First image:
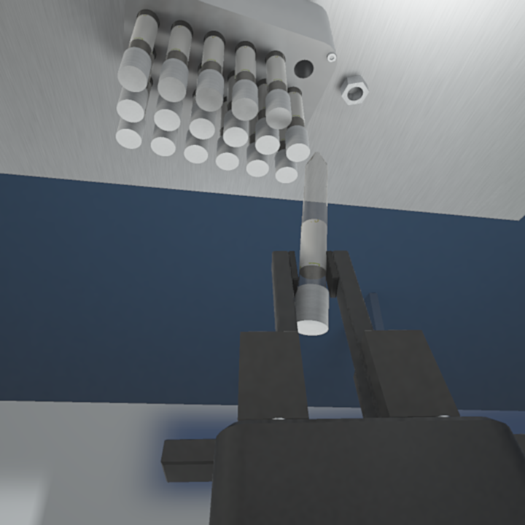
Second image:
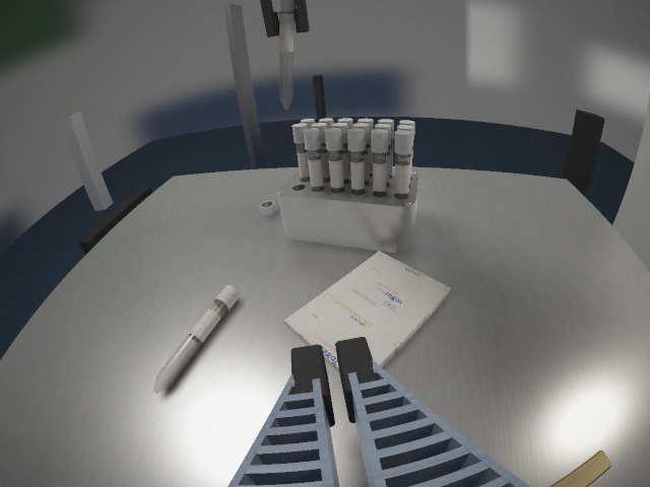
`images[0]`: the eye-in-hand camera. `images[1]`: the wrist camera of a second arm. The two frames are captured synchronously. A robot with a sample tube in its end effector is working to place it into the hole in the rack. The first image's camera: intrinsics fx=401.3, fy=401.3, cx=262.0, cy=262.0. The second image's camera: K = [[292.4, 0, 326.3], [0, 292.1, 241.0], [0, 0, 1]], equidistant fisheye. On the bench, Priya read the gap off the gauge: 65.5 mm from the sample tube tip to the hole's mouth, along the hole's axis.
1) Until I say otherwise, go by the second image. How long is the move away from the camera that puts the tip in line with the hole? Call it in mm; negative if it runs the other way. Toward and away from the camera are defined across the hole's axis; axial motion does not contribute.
-2.2
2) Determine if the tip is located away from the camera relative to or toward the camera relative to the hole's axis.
away
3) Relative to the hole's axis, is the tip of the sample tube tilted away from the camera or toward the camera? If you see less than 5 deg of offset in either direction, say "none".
none
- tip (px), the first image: x=317, y=153
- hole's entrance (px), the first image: x=303, y=69
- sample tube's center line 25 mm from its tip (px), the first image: x=315, y=193
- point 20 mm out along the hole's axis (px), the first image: x=306, y=91
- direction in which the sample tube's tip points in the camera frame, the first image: [0.10, -0.83, 0.54]
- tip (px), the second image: x=286, y=109
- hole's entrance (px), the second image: x=298, y=187
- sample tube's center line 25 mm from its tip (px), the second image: x=286, y=77
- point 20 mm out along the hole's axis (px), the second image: x=295, y=165
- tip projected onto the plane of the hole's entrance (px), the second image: x=297, y=186
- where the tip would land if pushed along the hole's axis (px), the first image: x=306, y=72
